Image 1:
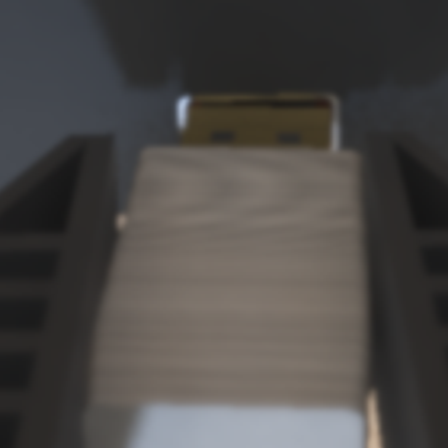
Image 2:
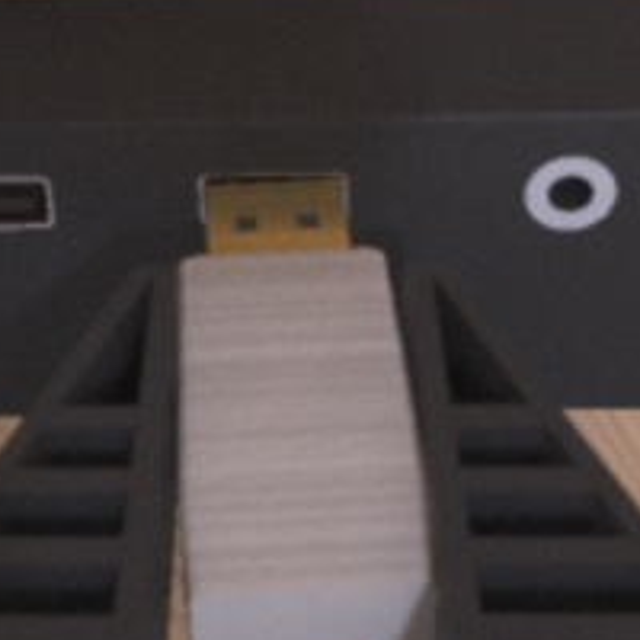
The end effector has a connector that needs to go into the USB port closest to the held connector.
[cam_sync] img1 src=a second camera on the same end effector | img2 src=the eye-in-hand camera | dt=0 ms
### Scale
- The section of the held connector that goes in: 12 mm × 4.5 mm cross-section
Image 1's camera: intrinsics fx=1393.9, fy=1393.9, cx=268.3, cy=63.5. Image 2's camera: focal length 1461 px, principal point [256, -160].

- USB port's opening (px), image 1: [259, 126]
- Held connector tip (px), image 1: [259, 130]
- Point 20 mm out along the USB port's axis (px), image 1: [263, 251]
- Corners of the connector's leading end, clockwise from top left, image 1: [187, 105], [331, 107], [330, 155], [188, 153]
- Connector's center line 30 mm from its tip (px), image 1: [237, 340]
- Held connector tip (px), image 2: [273, 200]
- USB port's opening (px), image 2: [273, 198]
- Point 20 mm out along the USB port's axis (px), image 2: [272, 366]
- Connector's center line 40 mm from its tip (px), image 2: [310, 600]
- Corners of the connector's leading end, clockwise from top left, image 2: [205, 183], [340, 177], [339, 217], [207, 224]
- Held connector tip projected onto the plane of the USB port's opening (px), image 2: [273, 197]
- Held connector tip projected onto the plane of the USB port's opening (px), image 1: [259, 127]
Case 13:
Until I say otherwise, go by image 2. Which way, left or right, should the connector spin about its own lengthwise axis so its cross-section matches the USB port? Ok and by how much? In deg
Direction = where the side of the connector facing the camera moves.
Left, 0.6°
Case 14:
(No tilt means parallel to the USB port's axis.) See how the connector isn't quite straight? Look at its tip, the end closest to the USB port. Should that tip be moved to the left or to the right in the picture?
Right
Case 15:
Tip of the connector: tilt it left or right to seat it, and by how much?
Right by 3.6°
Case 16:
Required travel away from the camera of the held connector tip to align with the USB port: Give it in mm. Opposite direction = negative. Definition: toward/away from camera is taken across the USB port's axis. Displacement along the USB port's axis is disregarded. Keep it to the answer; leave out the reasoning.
0.1
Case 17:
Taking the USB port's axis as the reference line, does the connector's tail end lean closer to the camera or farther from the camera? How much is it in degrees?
Closer, 0.3°
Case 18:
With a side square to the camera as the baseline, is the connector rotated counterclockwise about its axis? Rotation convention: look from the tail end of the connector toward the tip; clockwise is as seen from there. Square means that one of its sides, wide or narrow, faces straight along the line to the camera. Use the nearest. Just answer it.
No
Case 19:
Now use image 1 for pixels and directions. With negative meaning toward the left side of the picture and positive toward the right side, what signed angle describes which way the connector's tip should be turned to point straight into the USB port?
-3.6°
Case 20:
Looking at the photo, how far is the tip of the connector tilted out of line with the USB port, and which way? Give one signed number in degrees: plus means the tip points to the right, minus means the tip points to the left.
3.6°
